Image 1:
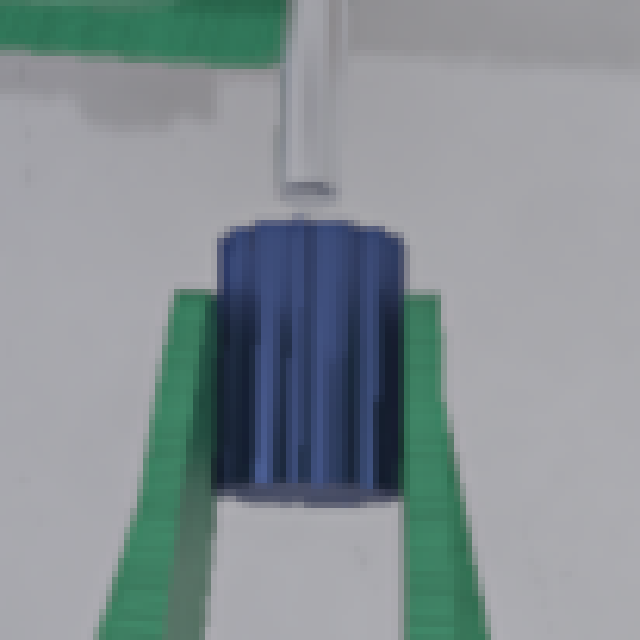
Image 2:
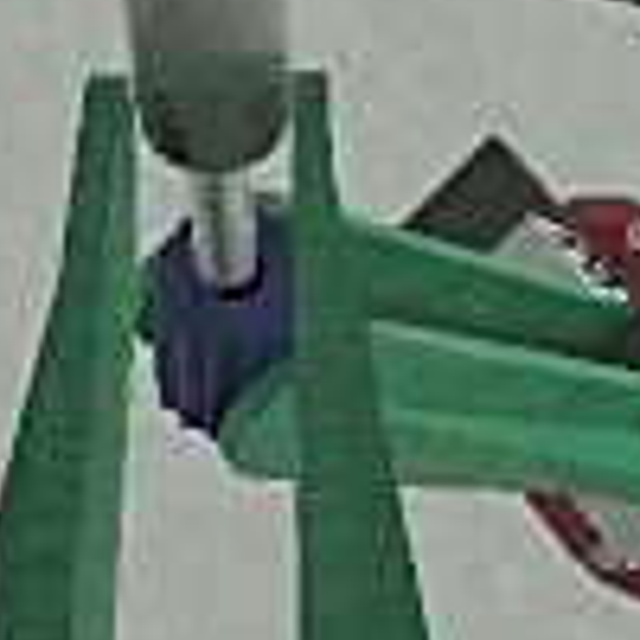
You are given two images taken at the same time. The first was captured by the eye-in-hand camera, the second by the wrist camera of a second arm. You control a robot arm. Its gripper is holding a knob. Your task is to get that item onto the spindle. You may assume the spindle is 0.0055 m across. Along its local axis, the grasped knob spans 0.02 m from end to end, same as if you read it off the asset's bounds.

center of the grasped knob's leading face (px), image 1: [313, 243]
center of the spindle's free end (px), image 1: [307, 200]
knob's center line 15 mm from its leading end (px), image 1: [308, 429]
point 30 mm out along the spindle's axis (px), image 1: [291, 568]
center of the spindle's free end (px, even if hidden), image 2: [226, 263]
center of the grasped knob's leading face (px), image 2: [235, 273]
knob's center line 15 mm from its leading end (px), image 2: [230, 350]
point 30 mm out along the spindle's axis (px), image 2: [237, 405]
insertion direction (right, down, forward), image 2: [0.00, -0.61, -0.79]
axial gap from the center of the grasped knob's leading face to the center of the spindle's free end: 4 mm
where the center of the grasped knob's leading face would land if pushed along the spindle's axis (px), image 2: [234, 251]
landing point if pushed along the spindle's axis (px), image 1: [315, 195]

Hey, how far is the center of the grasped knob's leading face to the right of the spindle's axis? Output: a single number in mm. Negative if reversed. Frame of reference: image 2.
1

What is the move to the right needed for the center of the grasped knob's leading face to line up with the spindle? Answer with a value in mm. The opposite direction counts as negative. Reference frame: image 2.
-1

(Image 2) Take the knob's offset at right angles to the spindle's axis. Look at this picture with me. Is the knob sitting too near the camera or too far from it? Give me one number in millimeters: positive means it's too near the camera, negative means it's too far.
-1 mm

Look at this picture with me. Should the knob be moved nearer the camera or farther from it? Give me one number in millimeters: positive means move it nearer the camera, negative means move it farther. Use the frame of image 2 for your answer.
+1 mm

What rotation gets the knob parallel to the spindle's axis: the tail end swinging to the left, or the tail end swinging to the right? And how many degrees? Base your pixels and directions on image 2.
right, 4°

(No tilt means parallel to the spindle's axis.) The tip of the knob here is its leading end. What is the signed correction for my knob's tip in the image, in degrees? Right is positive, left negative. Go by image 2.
-4°

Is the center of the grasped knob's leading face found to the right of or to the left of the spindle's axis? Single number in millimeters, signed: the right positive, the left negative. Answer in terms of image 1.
1

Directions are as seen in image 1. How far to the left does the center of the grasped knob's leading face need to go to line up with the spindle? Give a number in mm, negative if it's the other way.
1

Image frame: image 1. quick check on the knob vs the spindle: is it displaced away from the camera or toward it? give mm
toward the camera, 1 mm

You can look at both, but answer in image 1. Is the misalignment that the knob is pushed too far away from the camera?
No

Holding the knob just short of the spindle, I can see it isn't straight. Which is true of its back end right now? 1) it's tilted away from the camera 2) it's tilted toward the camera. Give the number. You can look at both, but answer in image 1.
1
